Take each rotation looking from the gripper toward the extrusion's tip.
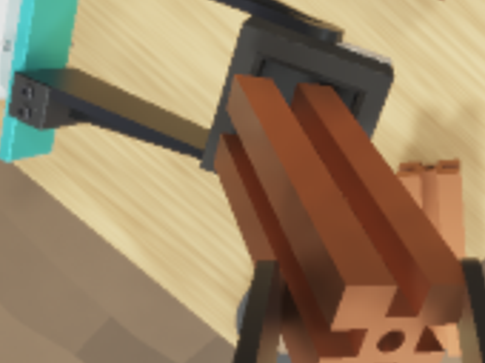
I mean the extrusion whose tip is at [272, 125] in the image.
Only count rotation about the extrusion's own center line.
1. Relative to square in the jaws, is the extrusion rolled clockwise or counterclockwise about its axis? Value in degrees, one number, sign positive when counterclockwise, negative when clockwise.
-19

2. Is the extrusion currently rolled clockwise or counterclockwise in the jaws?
clockwise
